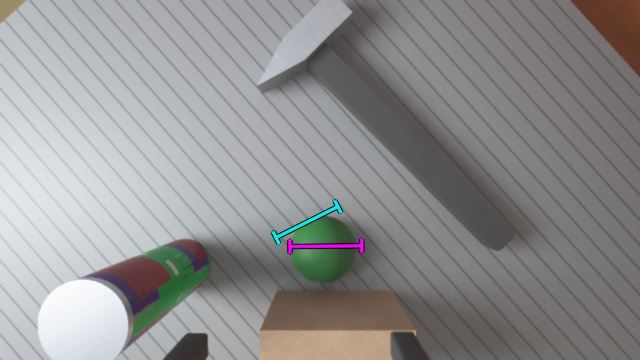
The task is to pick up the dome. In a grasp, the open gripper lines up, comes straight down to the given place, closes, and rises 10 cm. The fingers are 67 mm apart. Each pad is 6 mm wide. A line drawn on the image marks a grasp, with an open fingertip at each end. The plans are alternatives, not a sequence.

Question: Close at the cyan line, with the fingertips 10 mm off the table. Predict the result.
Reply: A finger catches its edge, and pushes it aside.

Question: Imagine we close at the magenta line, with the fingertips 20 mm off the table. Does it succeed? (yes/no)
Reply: no

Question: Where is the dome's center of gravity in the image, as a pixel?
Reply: (323, 251)
